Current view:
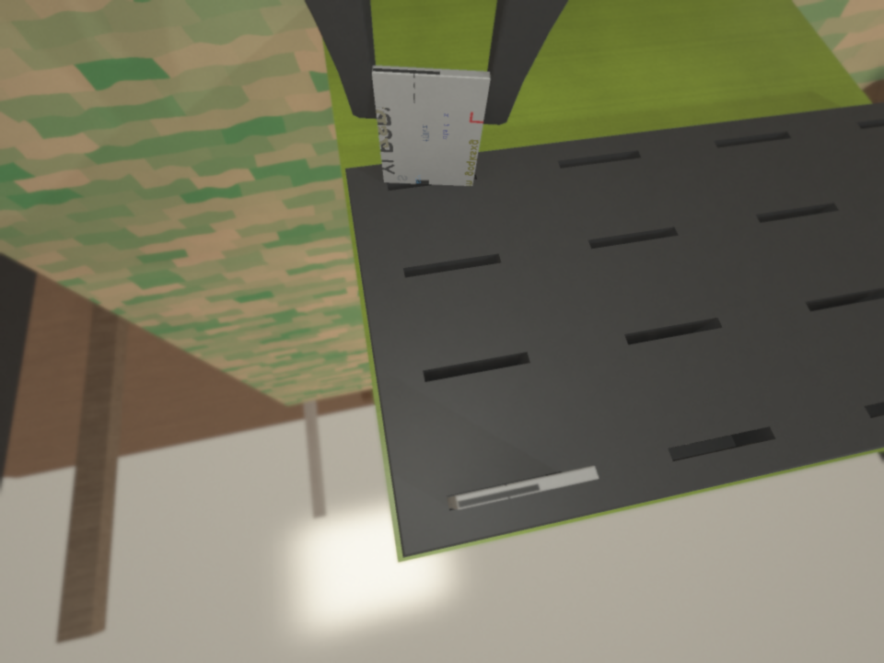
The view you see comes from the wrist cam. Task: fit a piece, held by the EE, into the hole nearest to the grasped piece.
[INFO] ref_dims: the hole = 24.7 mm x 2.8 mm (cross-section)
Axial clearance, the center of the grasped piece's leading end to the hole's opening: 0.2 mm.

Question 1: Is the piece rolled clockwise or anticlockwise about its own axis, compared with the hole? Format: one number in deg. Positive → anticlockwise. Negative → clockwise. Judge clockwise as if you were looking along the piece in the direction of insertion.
-12.0
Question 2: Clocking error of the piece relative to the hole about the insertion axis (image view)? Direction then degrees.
CW 12.0 deg
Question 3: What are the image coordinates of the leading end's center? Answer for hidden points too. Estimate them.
(428, 181)
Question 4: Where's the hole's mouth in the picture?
(432, 180)
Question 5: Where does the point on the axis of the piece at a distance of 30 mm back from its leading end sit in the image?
(431, 80)
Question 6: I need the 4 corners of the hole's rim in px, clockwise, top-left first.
(386, 182), (475, 171), (477, 179), (388, 190)
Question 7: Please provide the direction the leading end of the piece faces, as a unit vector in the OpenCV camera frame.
[-0.05, 0.37, 0.93]
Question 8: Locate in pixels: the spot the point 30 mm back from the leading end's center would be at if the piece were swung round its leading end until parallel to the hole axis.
(430, 80)
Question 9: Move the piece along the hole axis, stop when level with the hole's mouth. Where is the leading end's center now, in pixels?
(428, 182)
